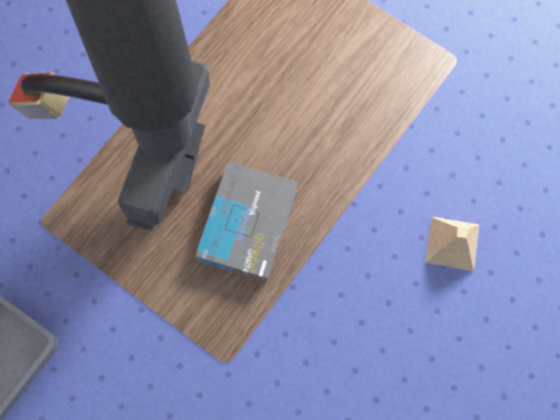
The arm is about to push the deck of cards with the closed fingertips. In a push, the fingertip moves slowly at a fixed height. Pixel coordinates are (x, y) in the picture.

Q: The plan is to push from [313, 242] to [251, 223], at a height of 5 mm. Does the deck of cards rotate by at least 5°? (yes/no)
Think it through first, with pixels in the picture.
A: In the picture, it goes mostly left.
The center of mass is at [247, 221].
The push's line passes through the center of mass.
Pushing left, through the center of mass, slides it with almost no turn.
Answer: no
